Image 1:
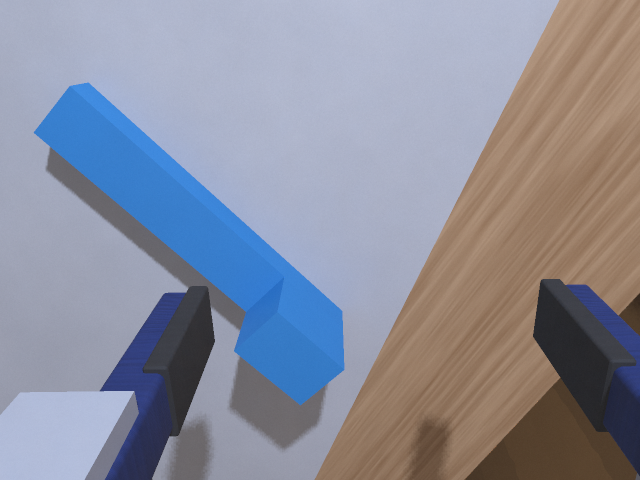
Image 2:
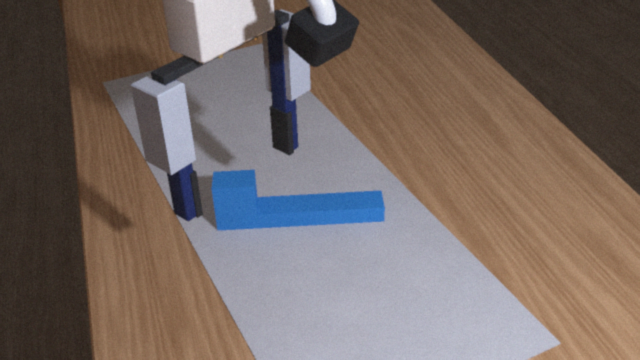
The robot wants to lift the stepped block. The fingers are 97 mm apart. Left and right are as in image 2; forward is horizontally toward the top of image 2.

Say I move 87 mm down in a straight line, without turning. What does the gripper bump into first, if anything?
The stepped block
